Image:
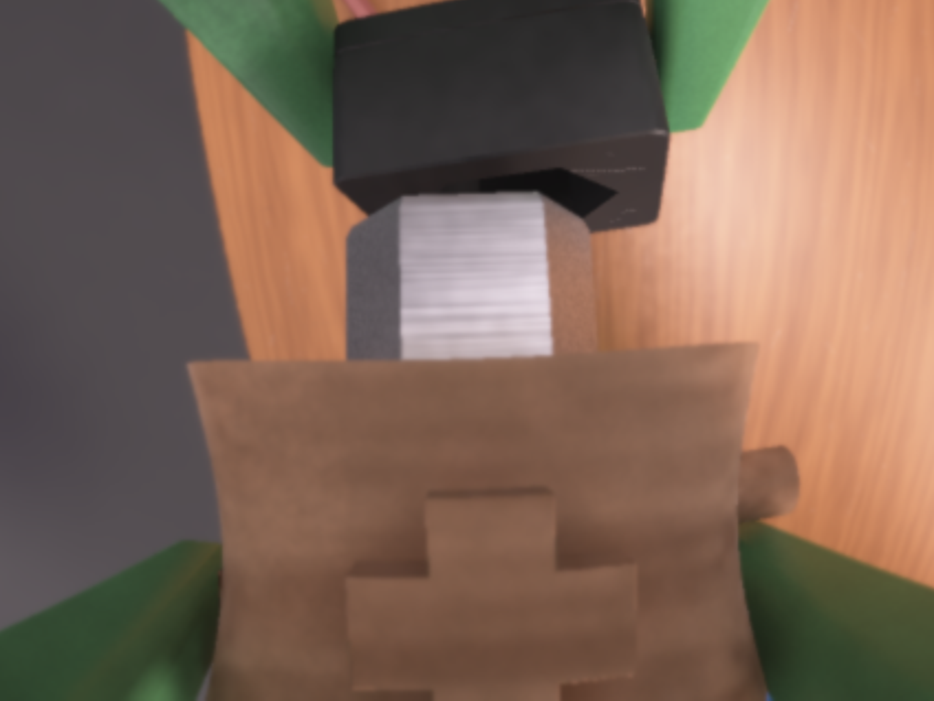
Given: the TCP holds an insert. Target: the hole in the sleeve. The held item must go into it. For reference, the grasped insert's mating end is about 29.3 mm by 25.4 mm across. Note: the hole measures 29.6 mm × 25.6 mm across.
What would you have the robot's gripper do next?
Tilt the insert's rear end 2° to the right and 3° nearer to the camera, pivoting on its tip. Twist it 13° anticlockwise, as seen from its rear end. Move the insert 6.6 mm to the right and 15.9 mm further from the camera. Then push it straight in.
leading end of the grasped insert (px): (467,223)
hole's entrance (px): (517,206)
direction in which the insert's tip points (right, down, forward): [-0.03, -0.95, 0.32]
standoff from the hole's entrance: 7.0 mm
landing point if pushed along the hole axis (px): (463,169)
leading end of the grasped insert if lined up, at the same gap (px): (521,253)
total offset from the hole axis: 17.2 mm
